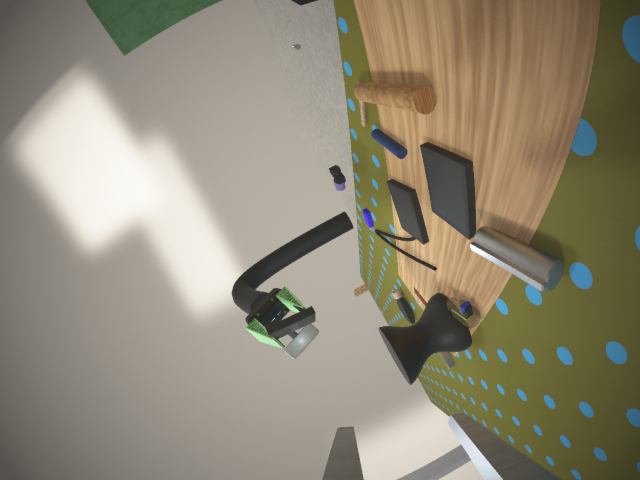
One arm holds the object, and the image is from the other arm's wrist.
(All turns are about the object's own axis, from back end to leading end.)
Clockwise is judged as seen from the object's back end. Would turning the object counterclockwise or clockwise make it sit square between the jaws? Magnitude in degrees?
Clockwise, 23°

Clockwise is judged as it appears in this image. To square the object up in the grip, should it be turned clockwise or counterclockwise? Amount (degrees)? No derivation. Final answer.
Counterclockwise, 23°

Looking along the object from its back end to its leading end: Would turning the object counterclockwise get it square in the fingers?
No
